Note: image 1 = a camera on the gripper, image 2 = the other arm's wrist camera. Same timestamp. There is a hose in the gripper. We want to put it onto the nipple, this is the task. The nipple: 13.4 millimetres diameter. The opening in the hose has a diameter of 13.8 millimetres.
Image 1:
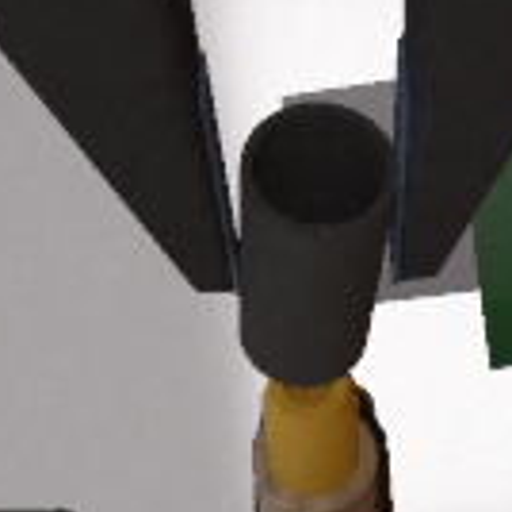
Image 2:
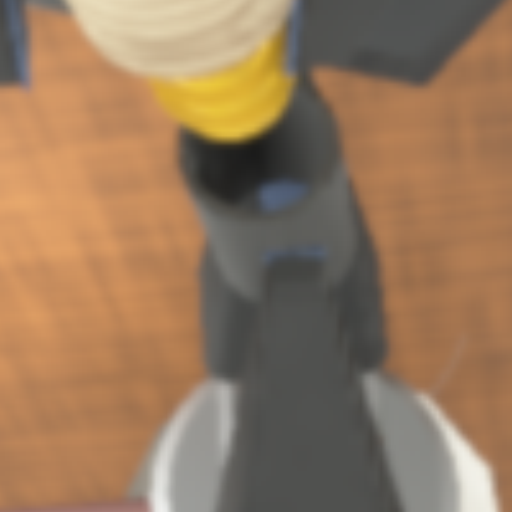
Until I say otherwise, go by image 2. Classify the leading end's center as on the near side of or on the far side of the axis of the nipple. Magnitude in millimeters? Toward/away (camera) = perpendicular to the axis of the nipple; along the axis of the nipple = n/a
0.0 mm
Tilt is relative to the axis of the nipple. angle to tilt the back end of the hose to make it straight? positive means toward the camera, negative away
+6°
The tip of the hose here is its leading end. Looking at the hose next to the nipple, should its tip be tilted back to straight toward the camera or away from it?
Its tip should be tilted back away from the camera.
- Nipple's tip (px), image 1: (308, 384)
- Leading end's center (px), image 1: (303, 329)
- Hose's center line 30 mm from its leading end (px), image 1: (316, 196)
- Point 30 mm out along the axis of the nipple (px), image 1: (297, 255)
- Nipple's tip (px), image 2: (232, 85)
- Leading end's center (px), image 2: (257, 144)
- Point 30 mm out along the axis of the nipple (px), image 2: (283, 202)
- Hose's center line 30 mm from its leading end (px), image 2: (281, 227)
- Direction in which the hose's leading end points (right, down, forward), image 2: [-0.17, -0.30, -0.94]
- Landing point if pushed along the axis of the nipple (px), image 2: (232, 85)
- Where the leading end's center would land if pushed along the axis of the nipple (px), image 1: (308, 384)
